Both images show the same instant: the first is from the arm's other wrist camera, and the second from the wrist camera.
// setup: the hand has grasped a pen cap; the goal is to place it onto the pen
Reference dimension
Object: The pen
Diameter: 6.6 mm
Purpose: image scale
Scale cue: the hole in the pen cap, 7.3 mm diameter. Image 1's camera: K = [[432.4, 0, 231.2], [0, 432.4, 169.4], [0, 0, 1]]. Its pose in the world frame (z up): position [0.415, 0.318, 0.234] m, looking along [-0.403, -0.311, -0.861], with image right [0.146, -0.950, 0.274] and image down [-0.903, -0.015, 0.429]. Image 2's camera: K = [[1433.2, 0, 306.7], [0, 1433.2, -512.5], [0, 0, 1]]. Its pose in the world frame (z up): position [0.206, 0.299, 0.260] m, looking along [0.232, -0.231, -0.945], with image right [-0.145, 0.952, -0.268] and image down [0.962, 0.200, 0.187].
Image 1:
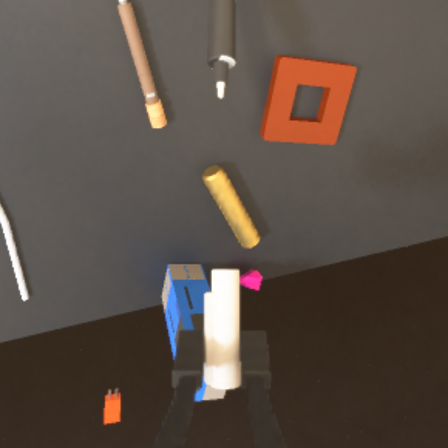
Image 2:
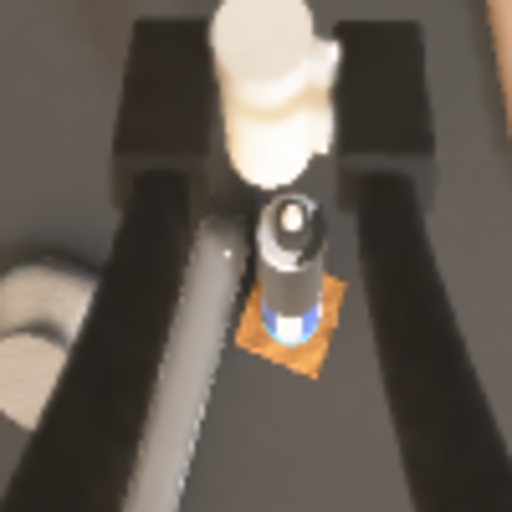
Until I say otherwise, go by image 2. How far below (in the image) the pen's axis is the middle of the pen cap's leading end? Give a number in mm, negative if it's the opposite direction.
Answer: 6.9
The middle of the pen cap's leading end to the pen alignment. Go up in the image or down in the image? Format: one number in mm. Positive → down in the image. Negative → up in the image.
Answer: -6.9
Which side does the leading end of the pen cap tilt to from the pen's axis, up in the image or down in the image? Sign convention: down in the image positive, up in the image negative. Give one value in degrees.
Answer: 1
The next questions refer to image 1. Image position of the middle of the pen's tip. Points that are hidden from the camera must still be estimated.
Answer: [220, 97]
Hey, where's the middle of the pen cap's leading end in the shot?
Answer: [225, 269]
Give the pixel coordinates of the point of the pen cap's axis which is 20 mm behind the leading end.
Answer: [225, 328]
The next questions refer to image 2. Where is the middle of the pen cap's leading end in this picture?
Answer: [270, 142]
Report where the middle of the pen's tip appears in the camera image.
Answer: [292, 210]
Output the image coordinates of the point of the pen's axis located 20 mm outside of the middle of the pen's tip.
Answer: [293, 180]
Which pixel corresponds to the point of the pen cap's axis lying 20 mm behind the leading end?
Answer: [266, 89]
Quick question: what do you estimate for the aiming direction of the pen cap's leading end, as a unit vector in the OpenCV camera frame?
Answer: [0.00, 0.63, 0.77]
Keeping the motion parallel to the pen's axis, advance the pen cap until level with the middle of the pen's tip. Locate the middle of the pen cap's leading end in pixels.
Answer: [273, 258]
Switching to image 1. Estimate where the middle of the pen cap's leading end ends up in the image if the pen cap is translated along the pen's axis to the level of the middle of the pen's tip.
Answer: [227, 90]
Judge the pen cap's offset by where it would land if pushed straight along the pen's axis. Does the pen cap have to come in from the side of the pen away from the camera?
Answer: No
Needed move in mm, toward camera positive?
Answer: -6.9 mm
